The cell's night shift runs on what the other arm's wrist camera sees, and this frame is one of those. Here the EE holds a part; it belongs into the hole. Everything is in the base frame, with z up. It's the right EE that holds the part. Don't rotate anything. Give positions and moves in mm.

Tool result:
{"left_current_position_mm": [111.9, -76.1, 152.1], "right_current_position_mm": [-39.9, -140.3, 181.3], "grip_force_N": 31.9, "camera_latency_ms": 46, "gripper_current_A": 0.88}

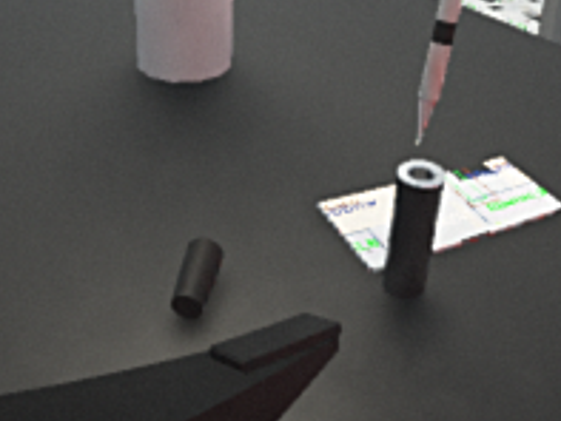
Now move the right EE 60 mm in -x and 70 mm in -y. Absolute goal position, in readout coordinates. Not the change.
[-99.9, -210.3, 181.3]

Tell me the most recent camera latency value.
46 ms
